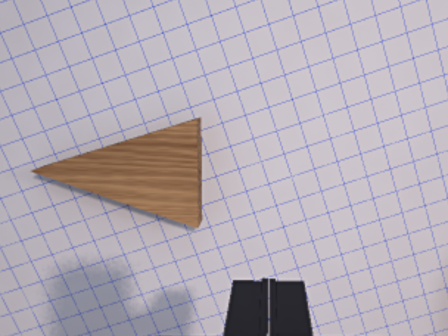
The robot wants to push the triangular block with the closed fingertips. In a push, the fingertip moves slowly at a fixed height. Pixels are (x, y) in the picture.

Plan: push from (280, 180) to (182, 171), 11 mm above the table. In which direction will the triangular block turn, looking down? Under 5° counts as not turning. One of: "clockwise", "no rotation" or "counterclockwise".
no rotation
